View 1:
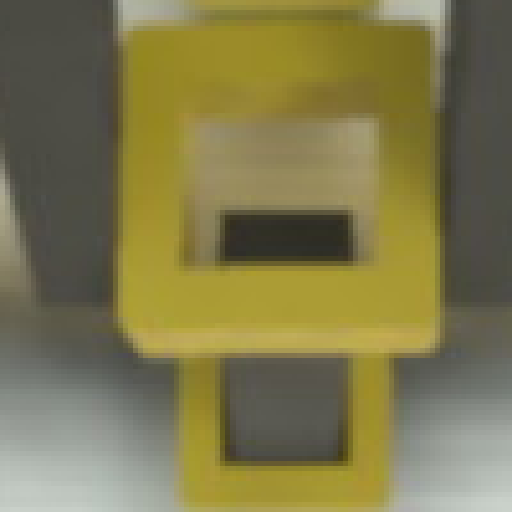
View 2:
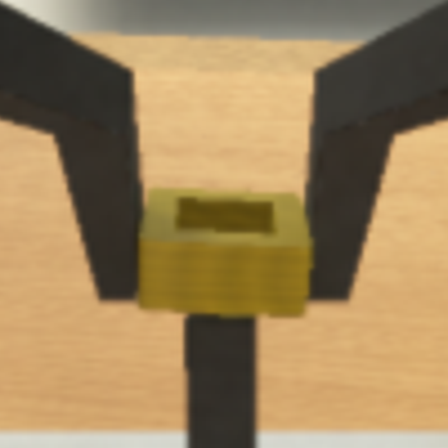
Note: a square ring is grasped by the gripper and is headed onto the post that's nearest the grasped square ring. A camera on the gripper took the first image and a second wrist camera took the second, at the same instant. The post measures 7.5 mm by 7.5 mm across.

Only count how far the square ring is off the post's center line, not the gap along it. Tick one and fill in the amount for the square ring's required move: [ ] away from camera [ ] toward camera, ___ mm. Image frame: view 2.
Away from camera, 3 mm
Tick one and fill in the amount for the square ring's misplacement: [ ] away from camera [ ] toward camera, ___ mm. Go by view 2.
Toward camera, 3 mm
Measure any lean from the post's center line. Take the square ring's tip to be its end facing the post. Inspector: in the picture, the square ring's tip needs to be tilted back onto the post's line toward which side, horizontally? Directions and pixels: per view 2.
Right
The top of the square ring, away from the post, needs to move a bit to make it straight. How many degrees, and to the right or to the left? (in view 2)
2.9° to the left
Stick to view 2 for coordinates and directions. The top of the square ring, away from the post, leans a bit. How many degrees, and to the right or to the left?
2.9° to the right
